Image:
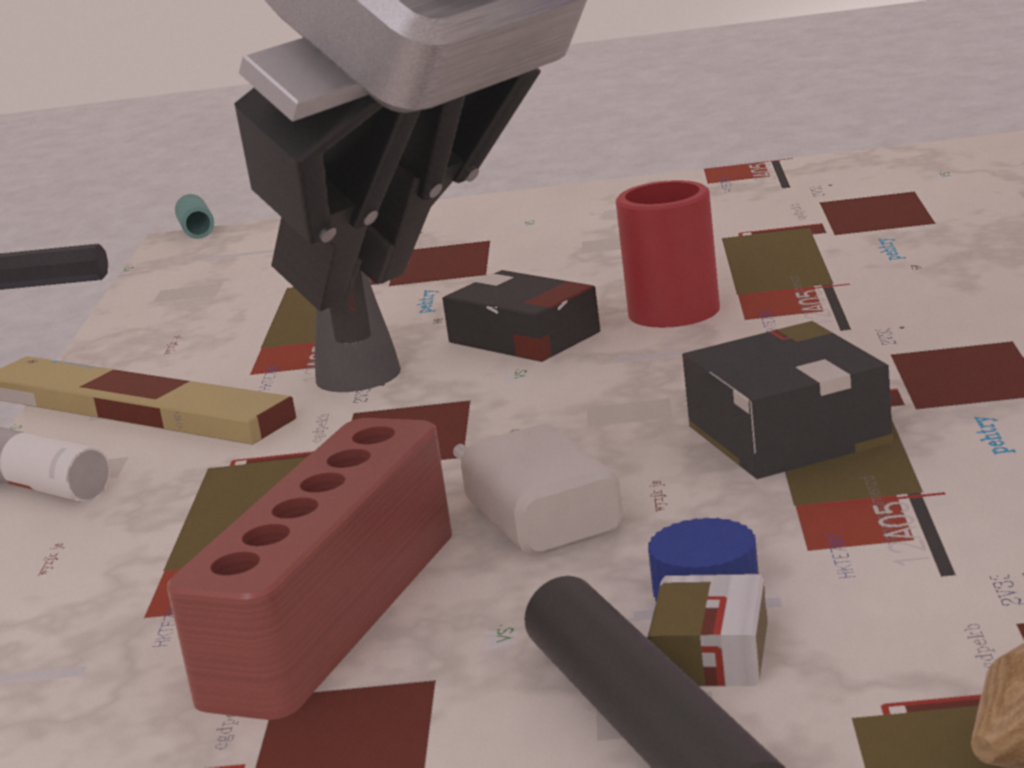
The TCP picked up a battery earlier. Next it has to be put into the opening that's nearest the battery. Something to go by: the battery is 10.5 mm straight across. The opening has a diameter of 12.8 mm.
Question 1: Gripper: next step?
Move the battery 1 mm right. Then push it straight in.

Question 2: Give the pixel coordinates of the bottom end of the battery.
(353, 337)

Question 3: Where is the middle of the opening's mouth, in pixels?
(373, 435)

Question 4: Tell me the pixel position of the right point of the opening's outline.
(395, 431)

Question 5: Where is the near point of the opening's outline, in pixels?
(374, 443)

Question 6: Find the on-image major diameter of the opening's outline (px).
44 px

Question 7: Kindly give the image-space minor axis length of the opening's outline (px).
17 px

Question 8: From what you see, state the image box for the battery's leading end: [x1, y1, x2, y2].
[335, 331, 370, 344]

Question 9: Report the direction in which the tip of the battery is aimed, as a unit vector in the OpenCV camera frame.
[0.13, 0.92, 0.36]

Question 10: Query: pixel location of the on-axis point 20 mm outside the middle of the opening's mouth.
(362, 371)

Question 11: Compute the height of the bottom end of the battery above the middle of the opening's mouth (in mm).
30 mm

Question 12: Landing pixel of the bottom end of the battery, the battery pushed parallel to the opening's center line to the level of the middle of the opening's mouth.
(369, 435)

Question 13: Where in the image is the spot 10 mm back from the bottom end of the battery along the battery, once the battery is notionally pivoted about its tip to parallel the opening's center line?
(347, 304)

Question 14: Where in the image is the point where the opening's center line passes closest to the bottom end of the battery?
(356, 337)

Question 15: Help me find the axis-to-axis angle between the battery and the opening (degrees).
0 degrees
